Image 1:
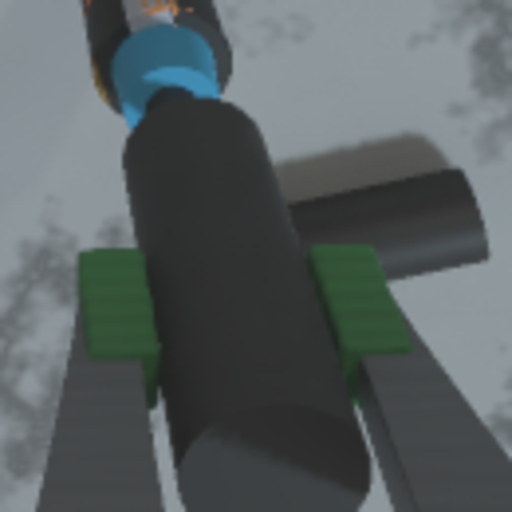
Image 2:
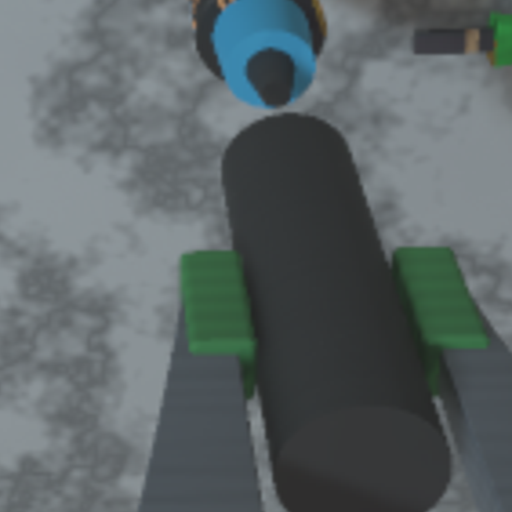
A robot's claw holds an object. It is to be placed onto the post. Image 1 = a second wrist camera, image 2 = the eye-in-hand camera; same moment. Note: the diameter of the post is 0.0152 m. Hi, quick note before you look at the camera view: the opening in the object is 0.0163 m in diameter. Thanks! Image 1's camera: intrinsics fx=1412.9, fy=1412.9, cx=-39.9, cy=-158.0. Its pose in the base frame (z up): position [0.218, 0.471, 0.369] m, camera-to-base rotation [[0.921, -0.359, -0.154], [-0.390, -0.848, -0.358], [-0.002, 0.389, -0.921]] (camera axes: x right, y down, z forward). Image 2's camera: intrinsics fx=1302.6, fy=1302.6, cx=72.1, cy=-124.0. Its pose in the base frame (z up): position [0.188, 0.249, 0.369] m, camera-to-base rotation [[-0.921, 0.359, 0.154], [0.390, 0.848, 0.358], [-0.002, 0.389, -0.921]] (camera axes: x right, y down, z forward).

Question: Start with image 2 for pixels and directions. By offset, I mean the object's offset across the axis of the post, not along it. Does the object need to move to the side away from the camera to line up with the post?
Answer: No

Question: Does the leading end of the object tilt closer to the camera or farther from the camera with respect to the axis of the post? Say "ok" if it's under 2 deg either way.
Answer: ok

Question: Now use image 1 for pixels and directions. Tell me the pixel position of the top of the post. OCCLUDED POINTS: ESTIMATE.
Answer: [179, 136]

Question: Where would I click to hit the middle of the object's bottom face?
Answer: [193, 156]

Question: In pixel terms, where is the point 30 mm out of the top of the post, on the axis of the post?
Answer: [215, 284]

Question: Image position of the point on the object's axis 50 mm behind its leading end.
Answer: [270, 461]

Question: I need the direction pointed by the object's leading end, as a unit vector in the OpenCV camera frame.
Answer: [0.00, -0.38, 0.93]

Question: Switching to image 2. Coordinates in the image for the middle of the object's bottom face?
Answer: [286, 167]

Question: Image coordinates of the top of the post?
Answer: [276, 94]

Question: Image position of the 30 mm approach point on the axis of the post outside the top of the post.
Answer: [310, 225]

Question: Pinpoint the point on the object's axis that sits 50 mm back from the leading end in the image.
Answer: [358, 456]

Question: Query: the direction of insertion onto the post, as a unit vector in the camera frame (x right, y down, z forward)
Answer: [0.00, -0.39, 0.92]

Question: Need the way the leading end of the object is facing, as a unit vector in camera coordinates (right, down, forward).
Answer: [0.00, -0.40, 0.92]

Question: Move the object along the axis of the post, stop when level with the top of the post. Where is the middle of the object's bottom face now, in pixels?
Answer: [275, 122]

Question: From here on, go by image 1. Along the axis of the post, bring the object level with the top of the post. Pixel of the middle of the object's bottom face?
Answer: [181, 107]
